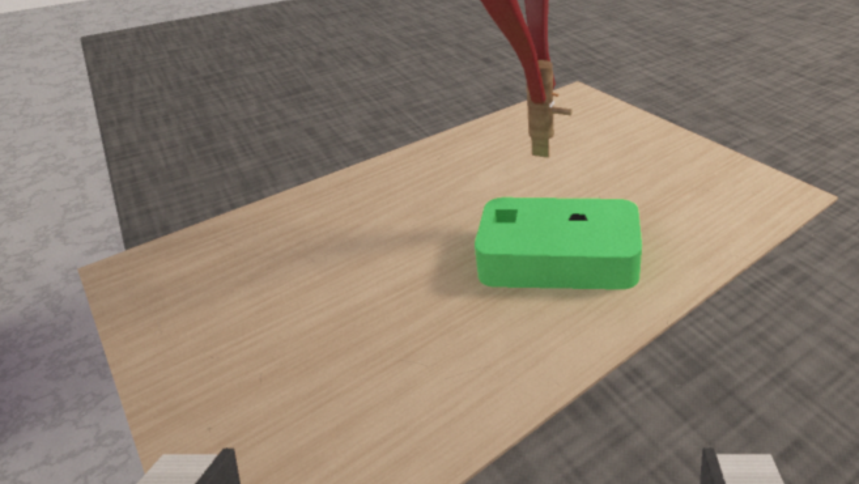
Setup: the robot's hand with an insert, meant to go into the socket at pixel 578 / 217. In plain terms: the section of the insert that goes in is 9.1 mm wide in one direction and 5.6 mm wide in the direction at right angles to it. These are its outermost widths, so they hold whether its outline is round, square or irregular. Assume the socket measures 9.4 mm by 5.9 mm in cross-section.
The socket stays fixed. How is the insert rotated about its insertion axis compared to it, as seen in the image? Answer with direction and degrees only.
clockwise 15 degrees
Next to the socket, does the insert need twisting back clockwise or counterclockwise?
counterclockwise
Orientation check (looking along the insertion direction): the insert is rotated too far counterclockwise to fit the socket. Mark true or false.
False
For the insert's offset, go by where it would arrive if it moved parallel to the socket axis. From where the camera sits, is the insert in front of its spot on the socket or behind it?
behind
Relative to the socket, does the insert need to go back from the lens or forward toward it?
Forward toward the lens, 24 mm.
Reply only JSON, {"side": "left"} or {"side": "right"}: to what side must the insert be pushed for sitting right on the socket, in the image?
{"side": "right"}
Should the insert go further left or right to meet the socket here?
right
